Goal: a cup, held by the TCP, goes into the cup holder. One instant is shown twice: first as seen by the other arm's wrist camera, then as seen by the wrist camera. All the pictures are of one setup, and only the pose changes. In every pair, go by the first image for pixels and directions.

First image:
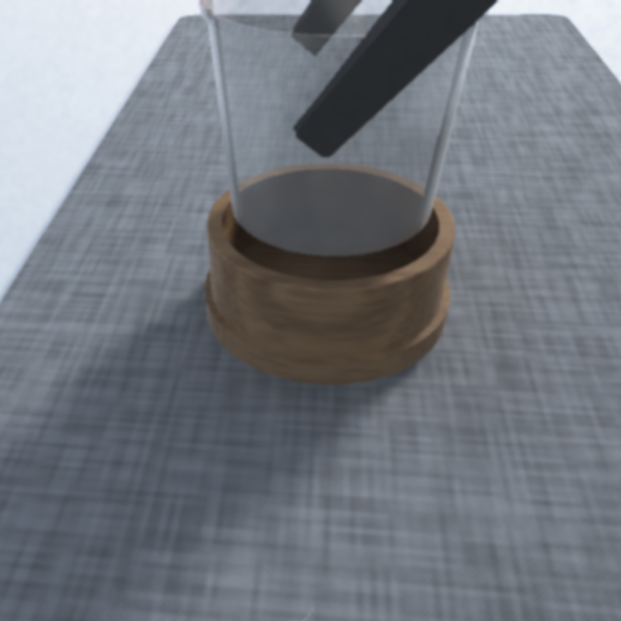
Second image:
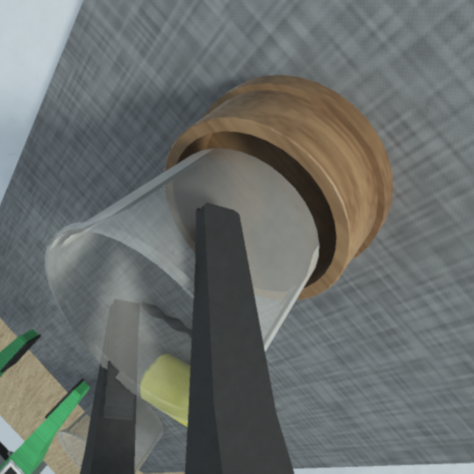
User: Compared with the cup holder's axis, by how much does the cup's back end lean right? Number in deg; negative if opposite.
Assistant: 0

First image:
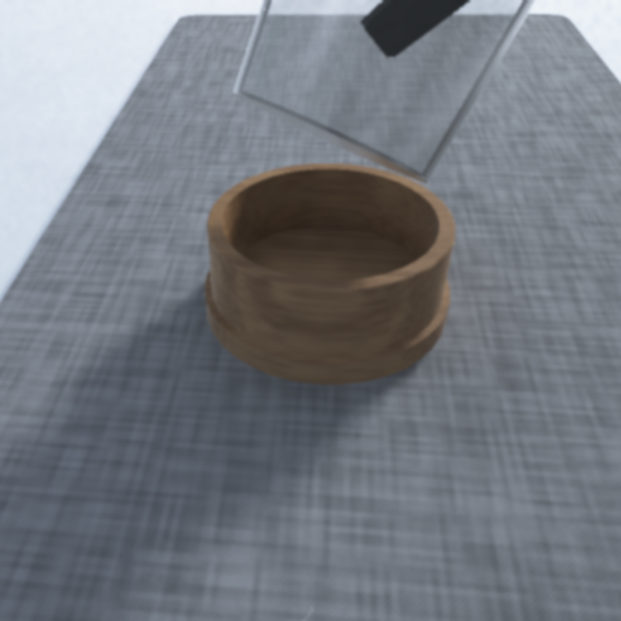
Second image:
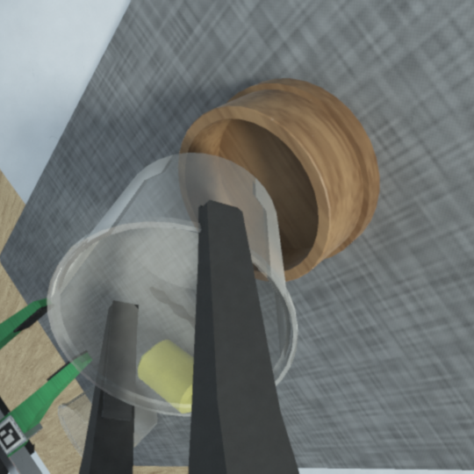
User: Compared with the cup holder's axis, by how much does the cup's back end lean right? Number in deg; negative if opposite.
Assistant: +22

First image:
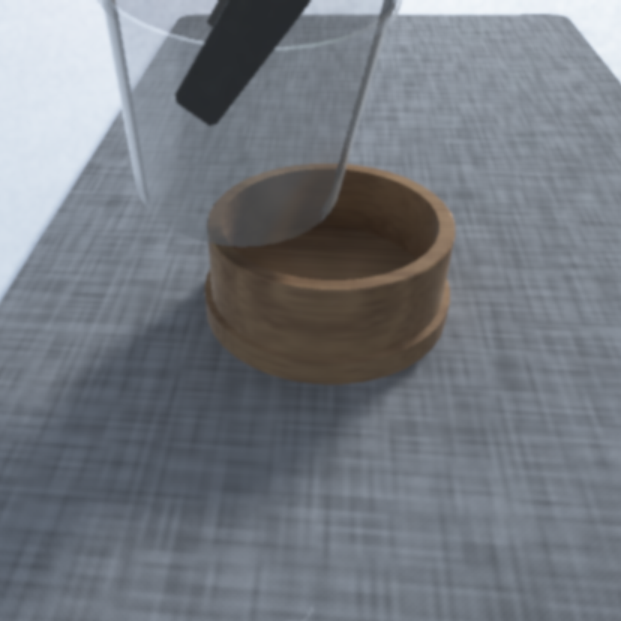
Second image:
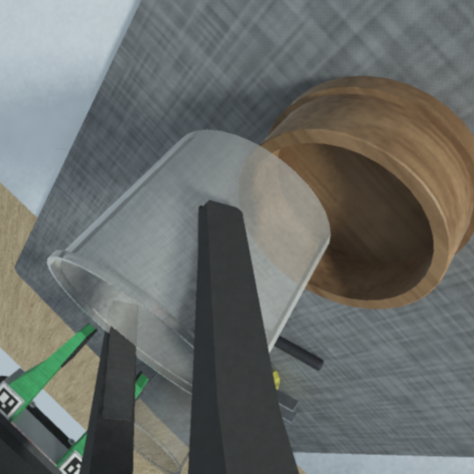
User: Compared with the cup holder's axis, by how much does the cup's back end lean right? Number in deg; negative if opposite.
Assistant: +5

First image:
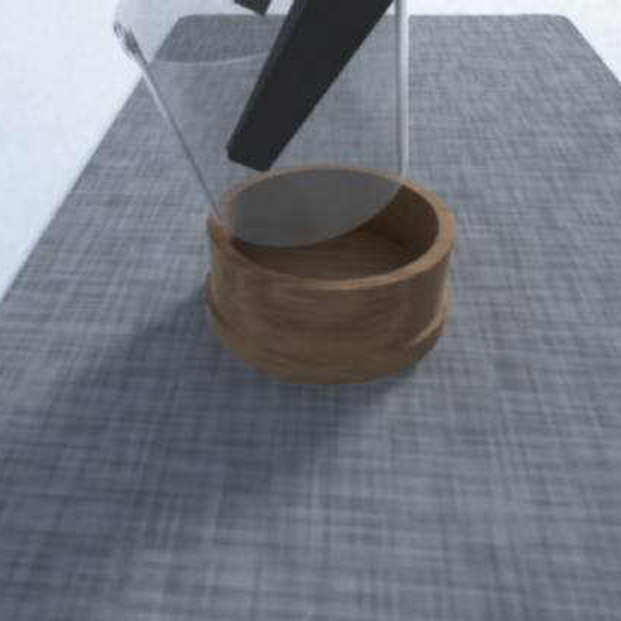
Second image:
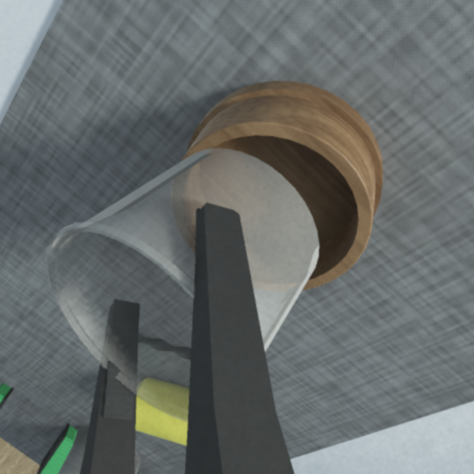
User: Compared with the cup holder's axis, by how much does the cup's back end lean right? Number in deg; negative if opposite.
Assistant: -12
